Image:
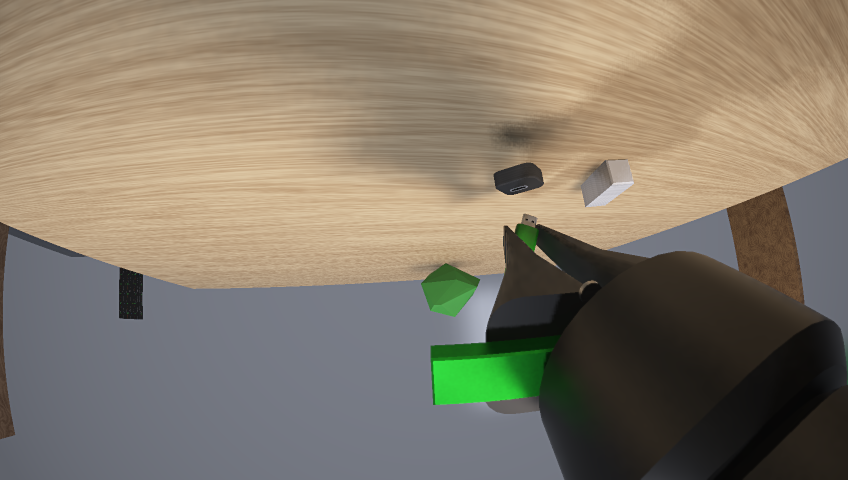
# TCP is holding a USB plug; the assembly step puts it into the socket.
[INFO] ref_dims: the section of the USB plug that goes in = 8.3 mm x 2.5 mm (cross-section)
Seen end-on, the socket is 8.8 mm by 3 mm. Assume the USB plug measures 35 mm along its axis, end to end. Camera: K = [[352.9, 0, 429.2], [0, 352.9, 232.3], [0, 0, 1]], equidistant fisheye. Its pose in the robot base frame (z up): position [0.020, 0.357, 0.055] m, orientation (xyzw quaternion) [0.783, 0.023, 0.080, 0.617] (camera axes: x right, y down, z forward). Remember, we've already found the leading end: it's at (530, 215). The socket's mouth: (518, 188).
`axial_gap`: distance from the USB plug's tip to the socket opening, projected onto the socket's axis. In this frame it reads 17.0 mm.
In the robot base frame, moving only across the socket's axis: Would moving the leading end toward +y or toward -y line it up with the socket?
-y
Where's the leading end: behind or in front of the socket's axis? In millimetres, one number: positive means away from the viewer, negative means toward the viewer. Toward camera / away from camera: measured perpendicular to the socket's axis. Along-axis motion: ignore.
-1.2
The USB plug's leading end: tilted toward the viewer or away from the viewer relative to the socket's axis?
Away
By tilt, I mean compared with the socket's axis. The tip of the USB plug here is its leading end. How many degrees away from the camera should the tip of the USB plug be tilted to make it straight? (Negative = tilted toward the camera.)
-11°
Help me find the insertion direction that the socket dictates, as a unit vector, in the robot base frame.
[0.00, 0.00, -1.00]
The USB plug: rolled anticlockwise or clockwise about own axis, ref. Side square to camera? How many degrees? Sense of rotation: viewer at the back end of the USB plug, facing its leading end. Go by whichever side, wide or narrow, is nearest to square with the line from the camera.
Hard to tell from this view: probably between 38 deg clockwise and 6 deg clockwise. I'd look again from closer, or from another side.
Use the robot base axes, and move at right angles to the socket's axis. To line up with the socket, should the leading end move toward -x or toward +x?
-x
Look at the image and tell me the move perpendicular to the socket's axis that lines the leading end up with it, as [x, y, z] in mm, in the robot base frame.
[-2.8, -2.7, 0.0]
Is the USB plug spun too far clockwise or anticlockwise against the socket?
clockwise
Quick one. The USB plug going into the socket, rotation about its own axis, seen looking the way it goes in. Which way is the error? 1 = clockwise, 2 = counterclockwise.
1
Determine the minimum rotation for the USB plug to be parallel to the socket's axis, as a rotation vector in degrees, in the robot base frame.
[0, 24, 0]
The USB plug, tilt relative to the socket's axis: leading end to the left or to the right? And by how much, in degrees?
21 deg right
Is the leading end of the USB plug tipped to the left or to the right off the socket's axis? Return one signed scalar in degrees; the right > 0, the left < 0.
21
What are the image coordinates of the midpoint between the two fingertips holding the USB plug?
(521, 234)
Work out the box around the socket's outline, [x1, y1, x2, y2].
[511, 186, 526, 190]
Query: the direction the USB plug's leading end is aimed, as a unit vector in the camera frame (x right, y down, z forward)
[0.31, -0.91, 0.28]
